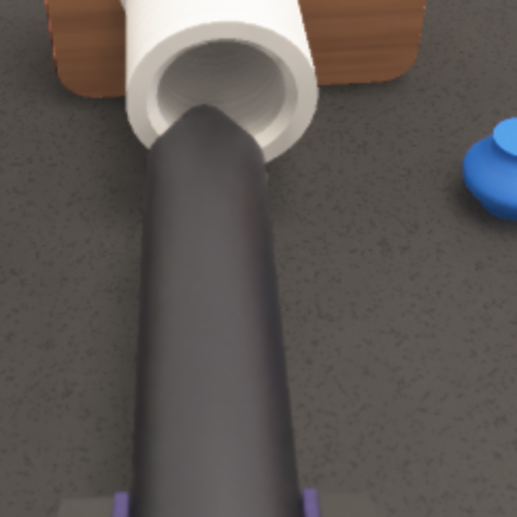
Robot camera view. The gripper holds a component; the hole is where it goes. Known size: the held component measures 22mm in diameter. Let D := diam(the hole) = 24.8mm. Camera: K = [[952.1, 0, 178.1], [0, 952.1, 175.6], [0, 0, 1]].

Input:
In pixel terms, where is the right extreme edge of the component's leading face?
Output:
(226, 121)
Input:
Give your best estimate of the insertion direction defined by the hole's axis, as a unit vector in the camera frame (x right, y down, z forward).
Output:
[-0.04, -0.67, 0.74]
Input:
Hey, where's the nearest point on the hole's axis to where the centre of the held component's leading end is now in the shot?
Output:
(222, 103)
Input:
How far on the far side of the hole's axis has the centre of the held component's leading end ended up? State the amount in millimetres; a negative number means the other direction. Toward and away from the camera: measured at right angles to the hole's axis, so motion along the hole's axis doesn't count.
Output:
4.3
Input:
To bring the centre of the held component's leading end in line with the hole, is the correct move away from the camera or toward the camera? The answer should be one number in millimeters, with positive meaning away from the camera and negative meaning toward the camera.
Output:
-4.3
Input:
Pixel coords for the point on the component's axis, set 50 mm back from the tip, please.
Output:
(209, 323)
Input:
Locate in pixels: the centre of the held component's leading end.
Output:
(203, 122)
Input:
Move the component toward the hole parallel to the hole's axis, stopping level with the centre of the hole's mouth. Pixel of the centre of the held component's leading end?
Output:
(203, 121)
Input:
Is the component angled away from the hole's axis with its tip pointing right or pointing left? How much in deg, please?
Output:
Right, 2.1°
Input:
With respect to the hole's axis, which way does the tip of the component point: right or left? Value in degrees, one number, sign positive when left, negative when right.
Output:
-2.1
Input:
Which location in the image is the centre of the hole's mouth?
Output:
(222, 101)
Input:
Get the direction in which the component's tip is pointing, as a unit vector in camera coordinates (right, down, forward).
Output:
[0.00, -0.66, 0.75]
